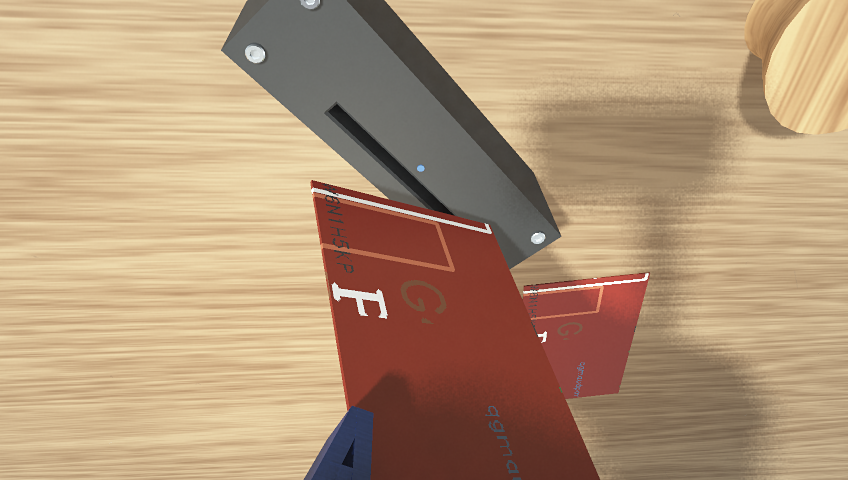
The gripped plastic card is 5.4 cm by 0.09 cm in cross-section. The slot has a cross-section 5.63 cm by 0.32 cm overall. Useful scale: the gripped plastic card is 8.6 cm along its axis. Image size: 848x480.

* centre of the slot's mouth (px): (406, 178)
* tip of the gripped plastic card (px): (408, 205)
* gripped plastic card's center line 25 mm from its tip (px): (432, 280)
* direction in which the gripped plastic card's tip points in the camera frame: [-0.24, -0.74, 0.63]
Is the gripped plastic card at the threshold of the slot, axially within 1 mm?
no
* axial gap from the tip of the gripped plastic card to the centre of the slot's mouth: 12.0 mm
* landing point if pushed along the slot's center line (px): (405, 179)
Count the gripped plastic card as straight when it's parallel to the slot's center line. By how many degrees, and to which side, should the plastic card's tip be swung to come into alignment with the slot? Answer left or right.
8 degrees, right
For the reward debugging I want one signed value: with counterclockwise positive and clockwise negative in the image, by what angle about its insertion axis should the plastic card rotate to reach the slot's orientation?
-21°
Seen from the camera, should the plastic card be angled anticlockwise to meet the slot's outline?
No
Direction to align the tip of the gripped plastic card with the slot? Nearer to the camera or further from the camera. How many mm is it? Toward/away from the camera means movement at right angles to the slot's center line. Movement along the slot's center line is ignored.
nearer, 0.3 mm
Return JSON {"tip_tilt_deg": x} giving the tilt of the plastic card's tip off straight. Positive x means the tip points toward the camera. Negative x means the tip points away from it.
{"tip_tilt_deg": 11}
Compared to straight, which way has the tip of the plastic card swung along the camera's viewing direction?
Toward the camera
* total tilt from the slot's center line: 13°
